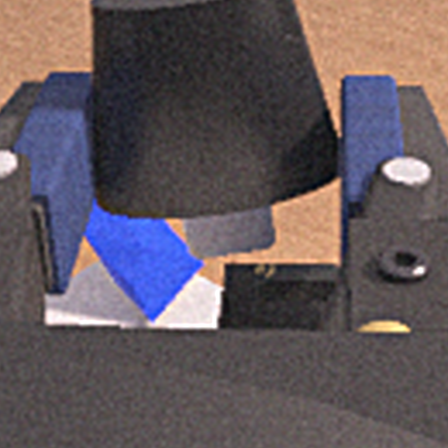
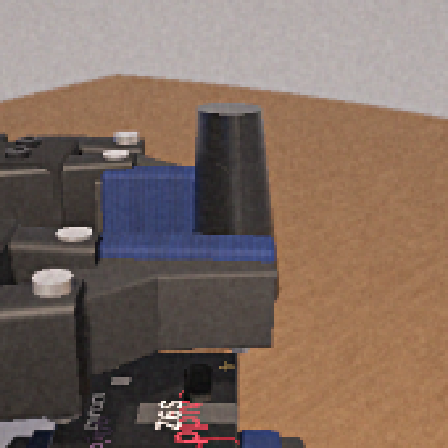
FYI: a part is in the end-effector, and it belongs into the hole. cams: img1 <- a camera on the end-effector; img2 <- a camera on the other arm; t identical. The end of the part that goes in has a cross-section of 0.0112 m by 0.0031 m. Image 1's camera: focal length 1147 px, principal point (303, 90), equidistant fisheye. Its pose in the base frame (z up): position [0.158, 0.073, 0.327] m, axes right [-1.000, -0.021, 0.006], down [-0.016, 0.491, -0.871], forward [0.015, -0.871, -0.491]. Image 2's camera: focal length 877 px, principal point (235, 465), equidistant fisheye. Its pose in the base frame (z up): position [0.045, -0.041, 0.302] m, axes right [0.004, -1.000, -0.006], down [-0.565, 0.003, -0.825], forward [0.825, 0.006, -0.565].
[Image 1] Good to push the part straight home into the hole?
Not yet. Swing the part's back end 6° right and 2° to the far side, pivoting on its tip. Roll it 8° clockwise, as seen from its back end. Shift the part 9.1 mm right and 6.3 mm to the near side. Then push it straight in.
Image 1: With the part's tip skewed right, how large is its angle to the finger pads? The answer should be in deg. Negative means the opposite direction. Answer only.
6
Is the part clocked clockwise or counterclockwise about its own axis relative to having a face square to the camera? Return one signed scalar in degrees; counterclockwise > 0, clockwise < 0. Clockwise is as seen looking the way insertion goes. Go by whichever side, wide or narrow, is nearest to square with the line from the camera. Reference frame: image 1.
-2
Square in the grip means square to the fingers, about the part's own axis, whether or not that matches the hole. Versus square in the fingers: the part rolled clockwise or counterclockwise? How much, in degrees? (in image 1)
8° counterclockwise
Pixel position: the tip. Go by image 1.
(232, 247)
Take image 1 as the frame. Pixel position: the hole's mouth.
(307, 290)
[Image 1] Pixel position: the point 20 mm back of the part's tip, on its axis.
(209, 113)
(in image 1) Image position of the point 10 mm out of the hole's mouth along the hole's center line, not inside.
(307, 224)
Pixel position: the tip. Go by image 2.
(236, 341)
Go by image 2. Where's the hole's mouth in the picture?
(197, 382)
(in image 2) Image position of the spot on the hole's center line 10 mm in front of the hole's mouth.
(196, 321)
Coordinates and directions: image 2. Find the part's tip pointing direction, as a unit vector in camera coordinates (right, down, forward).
[0.03, 0.88, 0.47]
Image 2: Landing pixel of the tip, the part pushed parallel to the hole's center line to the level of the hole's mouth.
(236, 353)
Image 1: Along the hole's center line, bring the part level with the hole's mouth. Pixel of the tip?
(233, 260)
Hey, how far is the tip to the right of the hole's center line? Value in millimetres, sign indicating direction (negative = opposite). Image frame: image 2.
6.0
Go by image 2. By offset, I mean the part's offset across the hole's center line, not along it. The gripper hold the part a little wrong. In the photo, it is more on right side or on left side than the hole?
Right side
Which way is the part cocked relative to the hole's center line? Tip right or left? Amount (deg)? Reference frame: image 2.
2° right
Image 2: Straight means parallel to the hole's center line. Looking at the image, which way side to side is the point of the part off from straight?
Right
